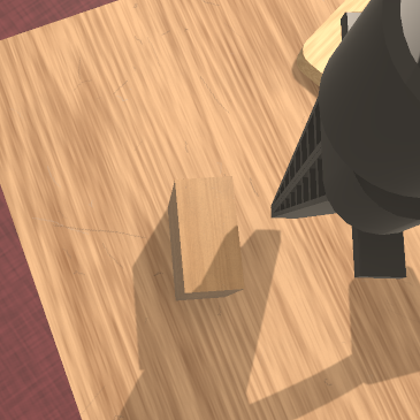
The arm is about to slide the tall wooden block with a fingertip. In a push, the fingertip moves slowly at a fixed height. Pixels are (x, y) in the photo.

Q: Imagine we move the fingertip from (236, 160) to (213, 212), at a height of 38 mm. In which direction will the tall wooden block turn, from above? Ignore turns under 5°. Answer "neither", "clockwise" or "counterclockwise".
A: neither
